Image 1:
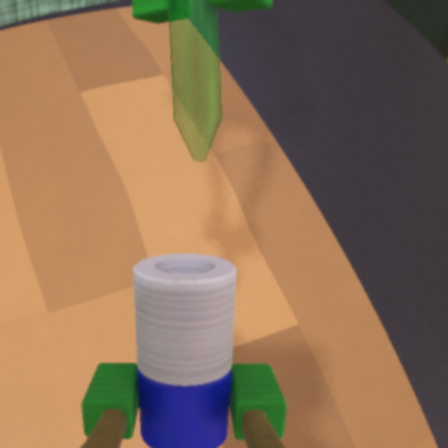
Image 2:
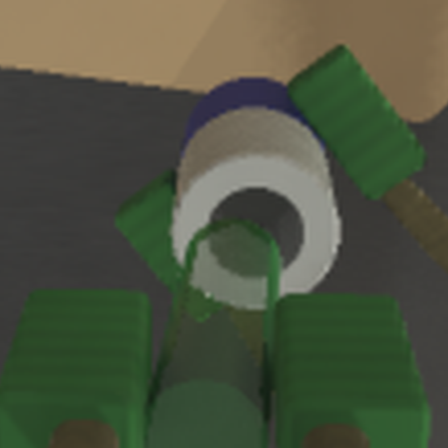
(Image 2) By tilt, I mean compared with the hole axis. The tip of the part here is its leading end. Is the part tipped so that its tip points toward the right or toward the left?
Its tip points toward the right.
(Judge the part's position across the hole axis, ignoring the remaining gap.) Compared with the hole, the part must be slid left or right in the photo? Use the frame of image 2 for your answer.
Right
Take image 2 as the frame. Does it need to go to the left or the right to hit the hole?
right
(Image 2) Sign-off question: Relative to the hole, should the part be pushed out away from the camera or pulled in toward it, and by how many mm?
Out away from the camera, 6 mm
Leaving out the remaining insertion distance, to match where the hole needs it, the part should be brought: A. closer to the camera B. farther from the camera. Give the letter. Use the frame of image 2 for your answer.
B
